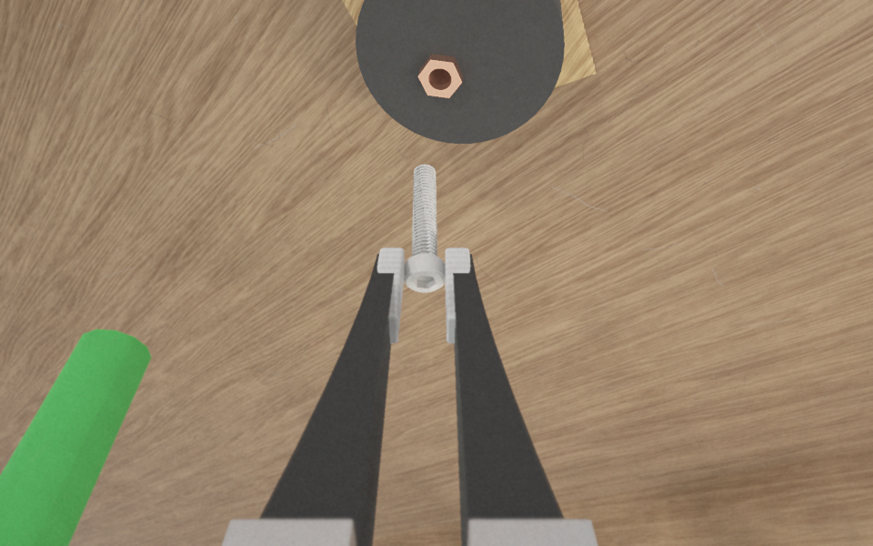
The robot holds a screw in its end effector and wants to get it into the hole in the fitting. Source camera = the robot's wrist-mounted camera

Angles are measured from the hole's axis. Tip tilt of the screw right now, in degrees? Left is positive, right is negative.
+7°

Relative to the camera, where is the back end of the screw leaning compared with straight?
Away from the camera

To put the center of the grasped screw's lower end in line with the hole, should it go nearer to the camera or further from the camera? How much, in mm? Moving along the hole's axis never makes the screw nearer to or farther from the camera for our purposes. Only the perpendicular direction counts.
Nearer, 5 mm

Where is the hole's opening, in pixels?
[440, 79]

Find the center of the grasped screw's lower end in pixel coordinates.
[424, 172]

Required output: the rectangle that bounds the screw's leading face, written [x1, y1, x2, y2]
[413, 164, 435, 180]

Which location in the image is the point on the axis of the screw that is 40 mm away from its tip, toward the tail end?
[424, 261]

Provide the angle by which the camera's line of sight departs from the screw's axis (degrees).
42 deg

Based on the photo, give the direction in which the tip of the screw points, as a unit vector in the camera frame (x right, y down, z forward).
[-0.01, -0.80, 0.60]

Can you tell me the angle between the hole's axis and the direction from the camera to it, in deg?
30 deg

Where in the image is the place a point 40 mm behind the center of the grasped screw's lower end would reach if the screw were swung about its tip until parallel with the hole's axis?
[408, 256]

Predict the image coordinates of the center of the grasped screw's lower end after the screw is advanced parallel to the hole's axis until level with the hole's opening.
[440, 90]

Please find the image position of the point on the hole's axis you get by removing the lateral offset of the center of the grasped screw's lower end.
[424, 161]

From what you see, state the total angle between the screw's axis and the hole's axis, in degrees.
8 deg
